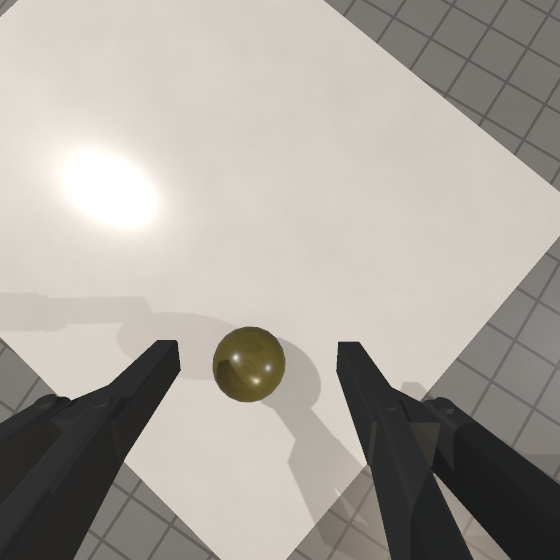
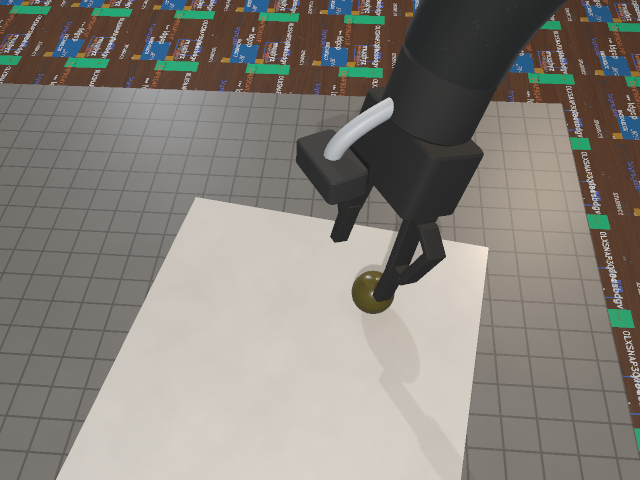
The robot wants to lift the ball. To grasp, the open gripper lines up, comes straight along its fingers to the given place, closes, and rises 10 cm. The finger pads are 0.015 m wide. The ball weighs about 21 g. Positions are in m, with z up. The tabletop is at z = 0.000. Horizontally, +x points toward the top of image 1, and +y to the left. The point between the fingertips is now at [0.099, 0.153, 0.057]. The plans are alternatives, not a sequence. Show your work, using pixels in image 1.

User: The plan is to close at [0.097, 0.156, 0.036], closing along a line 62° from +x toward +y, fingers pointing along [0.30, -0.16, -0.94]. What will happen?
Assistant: Open fingertips: [197, 321] and [314, 385]
Their height above the table: 0.036 m
Way in: clear.
The fingers overlap it by 0.007 m from their tips.
They meet a corner or a slope.
That's too steep for friction to hold.
Answer: It slips out of the fingers as they lift.

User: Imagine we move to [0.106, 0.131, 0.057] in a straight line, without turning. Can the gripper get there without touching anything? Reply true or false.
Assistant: Path of the gripper's tip: [258, 356] to [309, 340]
Height above the table: 0.057 m to 0.057 m
Nothing is in the way.
Answer: true

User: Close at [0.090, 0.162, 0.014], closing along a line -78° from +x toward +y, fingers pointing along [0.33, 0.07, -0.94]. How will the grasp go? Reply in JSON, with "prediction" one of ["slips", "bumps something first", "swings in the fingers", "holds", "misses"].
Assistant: Open fingertips: [193, 369] and [305, 344]
Their height above the table: 0.014 m
Way in: clear.
The fingers overlap it by 0.027 m from their tips.
Width at the pads: 0.039 m
Once gripped, the pads press on it head-on.
Weight: about 21 g
Center of mass: [249, 362]
The pads can hold that.
Answer: {"prediction": "holds"}

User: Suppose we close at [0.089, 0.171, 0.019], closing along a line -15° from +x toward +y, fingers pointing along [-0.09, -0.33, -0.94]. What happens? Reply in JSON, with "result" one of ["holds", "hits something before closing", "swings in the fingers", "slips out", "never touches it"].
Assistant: Open fingertips: [215, 419] and [247, 302]
Their height above the table: 0.019 m
Way in: clear.
The fingers overlap it by 0.017 m from their tips.
Width at the pads: 0.039 m
Once gripped, the pads press on it about 15° from head-on.
Weight: about 21 g
Center of mass: [249, 362]
The pads can hold that.
Answer: {"result": "holds"}

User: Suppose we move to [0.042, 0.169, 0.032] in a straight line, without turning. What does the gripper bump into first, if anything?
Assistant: Path of the gripper's tip: [258, 356] to [230, 461]
Height above the table: 0.057 m to 0.032 m
Nothing is in the way.
Answer: Nothing

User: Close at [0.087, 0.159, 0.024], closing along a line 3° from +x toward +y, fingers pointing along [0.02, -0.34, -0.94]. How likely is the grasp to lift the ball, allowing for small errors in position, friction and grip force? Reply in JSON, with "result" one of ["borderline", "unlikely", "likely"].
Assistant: Open fingertips: [248, 304] and [253, 429]
Their height above the table: 0.024 m
Way in: clear.
The fingers overlap it by 0.017 m from their tips.
Width at the pads: 0.039 m
Once gripped, the pads press on it about 10° from head-on.
Weight: about 21 g
Center of mass: [249, 362]
The pads can hold that.
Answer: {"result": "likely"}

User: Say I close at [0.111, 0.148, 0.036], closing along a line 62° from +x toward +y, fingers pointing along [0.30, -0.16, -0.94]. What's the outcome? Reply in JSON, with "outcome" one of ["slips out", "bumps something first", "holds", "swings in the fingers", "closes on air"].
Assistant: Open fingertips: [214, 292] and [331, 355]
Their height above the table: 0.036 m
Way in: clear.
Between the pads: nothing. They close 0.004 m to the side of it.
Answer: {"outcome": "closes on air"}

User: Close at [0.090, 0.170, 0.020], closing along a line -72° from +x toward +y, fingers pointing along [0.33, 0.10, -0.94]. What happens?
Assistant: Open fingertips: [176, 376] and [289, 340]
Their height above the table: 0.020 m
Way in: clear.
The fingers overlap it by 0.022 m from their tips.
Width at the pads: 0.039 m
Once gripped, the pads press on it head-on.
Weight: about 21 g
Center of mass: [249, 362]
The pads can hold that.
Answer: It's held firmly, and lifts cleanly.
